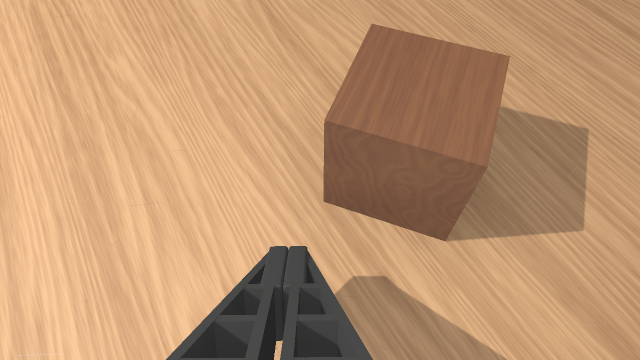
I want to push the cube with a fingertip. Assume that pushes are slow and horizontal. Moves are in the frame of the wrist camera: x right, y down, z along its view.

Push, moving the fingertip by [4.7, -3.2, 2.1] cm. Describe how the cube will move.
It slides, and turns counterclockwise by about 20° (seen from above).

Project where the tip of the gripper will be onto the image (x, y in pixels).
[414, 175]

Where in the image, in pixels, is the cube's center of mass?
[409, 134]

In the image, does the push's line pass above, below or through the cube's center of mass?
Below it
